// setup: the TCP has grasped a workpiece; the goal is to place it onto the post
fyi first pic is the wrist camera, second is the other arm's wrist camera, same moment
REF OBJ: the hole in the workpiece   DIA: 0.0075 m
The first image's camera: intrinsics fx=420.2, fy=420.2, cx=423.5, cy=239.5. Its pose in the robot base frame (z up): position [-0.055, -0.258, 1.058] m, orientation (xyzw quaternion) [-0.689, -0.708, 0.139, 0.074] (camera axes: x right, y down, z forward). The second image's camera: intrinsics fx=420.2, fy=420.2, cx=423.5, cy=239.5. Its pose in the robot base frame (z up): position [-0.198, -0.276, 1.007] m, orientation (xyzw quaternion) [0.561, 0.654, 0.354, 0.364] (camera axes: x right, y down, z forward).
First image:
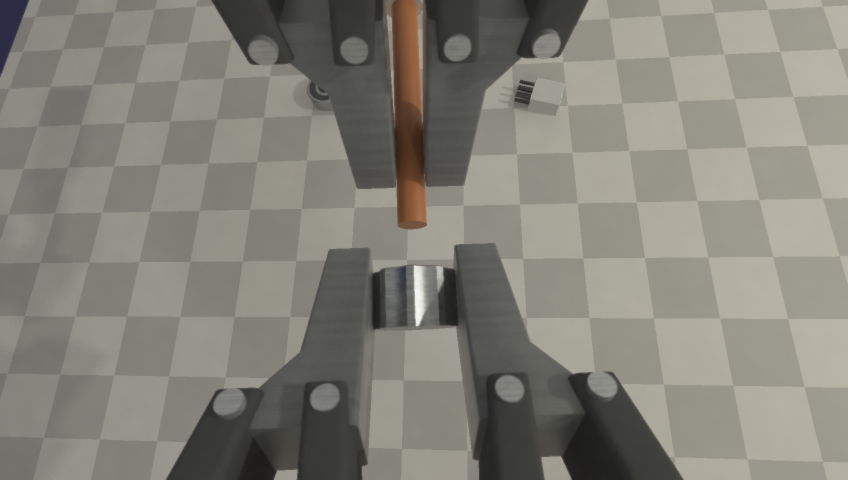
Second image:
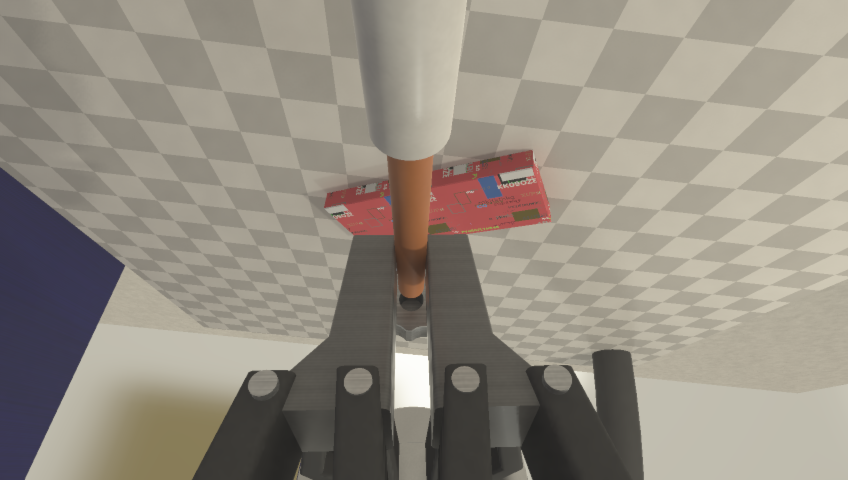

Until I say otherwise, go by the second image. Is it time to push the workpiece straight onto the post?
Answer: Yes. It's lined up and straight, so push it straight on.
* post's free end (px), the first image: (412, 225)
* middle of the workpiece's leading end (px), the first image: (414, 272)
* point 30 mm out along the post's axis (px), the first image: (416, 351)
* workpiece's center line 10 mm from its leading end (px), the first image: (415, 314)
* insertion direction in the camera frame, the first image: [-0.04, -0.97, 0.26]
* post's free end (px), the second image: (411, 285)
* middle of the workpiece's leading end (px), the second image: (411, 299)
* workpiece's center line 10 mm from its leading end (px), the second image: (411, 308)
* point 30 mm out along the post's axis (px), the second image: (411, 315)
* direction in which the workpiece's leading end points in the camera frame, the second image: [0.03, -0.44, -0.90]
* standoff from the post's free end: 11.8 mm
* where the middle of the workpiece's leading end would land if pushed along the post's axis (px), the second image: (411, 286)
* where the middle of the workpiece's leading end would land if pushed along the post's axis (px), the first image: (412, 225)
